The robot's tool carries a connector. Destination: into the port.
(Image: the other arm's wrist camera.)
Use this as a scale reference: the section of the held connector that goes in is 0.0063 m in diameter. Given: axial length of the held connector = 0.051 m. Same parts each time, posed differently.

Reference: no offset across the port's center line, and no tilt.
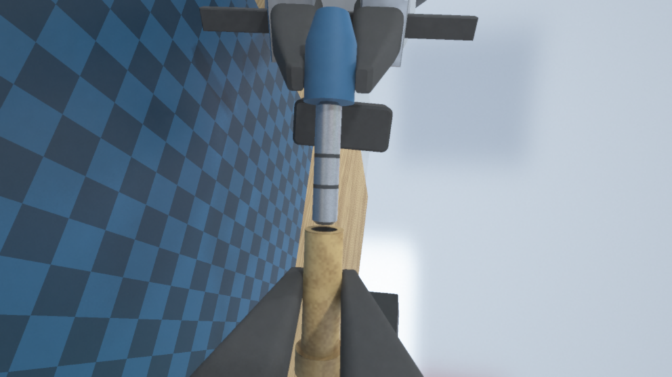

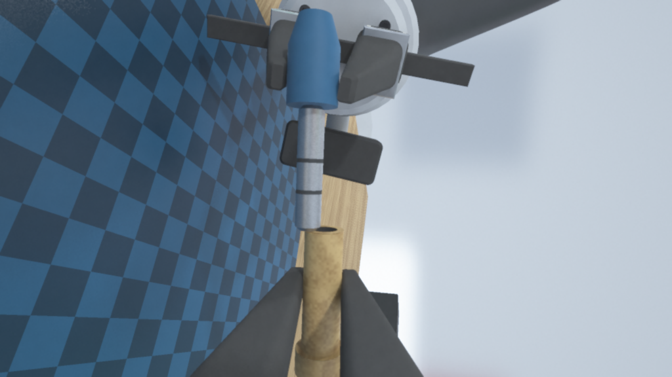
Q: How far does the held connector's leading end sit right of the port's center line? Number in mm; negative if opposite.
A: -4

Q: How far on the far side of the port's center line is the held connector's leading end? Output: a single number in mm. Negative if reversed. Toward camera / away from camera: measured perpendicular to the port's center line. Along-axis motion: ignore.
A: -2

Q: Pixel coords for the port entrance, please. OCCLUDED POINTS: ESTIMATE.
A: (324, 229)

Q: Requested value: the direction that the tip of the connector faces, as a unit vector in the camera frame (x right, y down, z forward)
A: [-0.04, 1.00, 0.08]

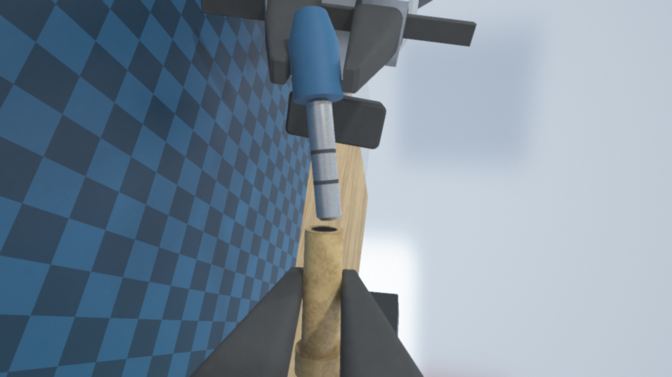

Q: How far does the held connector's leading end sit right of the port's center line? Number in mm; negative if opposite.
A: 1

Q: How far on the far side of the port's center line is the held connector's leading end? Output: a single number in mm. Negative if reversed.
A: 0

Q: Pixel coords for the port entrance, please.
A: (324, 229)

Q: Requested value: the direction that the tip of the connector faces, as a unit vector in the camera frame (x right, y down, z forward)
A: [0.09, 0.99, 0.05]

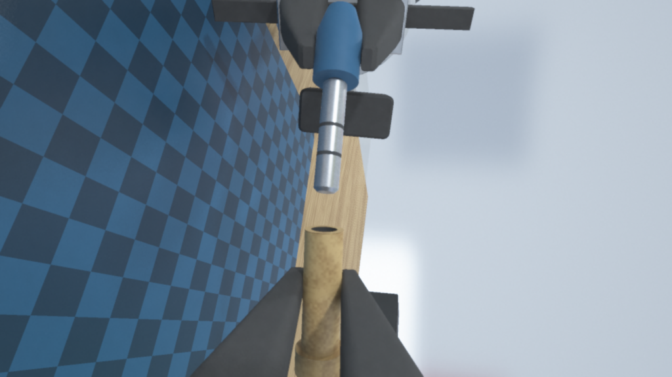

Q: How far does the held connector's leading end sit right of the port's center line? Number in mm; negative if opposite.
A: 0

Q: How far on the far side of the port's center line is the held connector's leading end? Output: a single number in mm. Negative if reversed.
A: 0

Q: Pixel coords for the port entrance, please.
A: (324, 229)

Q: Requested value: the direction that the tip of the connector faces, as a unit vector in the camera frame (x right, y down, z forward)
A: [-0.08, 0.98, -0.18]

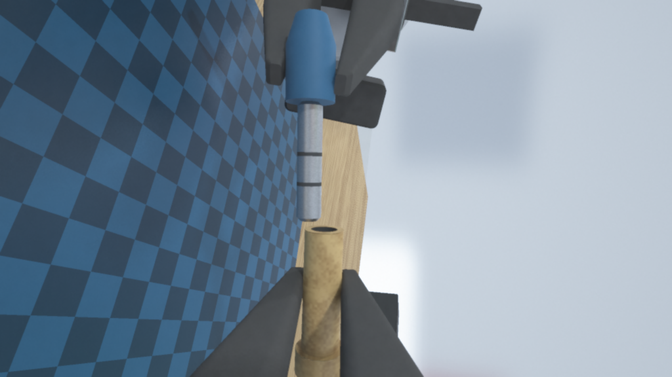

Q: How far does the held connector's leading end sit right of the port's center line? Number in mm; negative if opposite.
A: -4

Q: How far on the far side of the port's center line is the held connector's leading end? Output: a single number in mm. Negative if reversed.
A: 2

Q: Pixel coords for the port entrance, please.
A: (324, 229)

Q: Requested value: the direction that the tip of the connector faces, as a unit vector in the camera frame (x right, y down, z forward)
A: [-0.02, 1.00, 0.09]

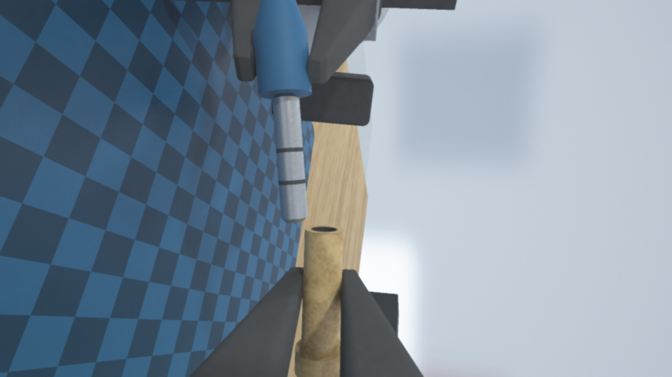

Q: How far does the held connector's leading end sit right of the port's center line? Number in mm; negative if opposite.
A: -7

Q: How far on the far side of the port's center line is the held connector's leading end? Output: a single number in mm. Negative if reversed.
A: -3

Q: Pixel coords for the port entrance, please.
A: (324, 229)

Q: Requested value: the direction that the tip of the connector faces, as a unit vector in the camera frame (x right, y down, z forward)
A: [0.06, 0.99, 0.08]

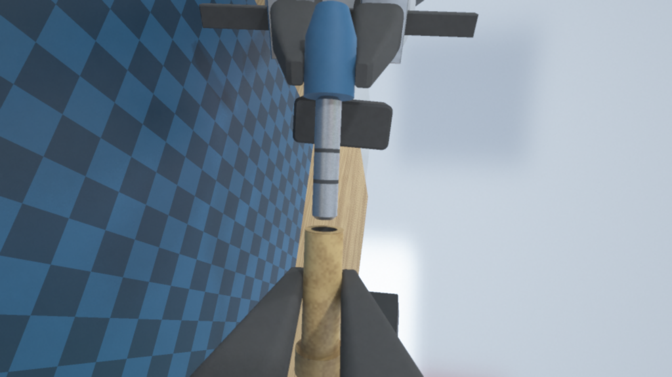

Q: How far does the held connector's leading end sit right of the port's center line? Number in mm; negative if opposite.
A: 0

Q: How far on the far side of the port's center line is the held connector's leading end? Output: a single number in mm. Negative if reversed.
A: 0

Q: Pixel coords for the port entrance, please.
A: (324, 229)

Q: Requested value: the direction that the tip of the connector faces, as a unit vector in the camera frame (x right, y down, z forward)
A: [-0.04, 1.00, 0.09]

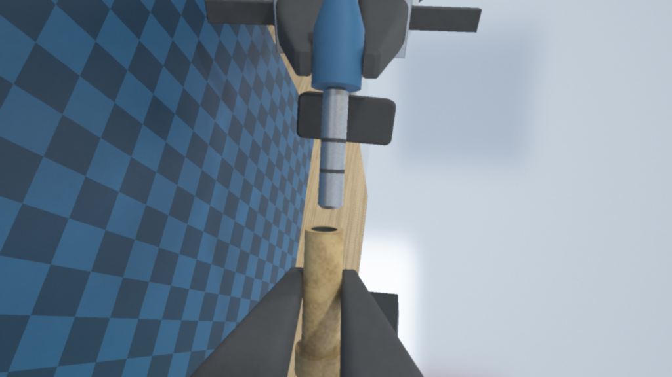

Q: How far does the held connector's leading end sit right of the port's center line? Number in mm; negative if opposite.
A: 1

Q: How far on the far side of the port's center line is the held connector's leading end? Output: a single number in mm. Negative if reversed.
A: 1

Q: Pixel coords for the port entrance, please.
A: (324, 229)

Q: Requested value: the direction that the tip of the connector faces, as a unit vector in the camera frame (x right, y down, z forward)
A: [-0.05, 1.00, 0.08]
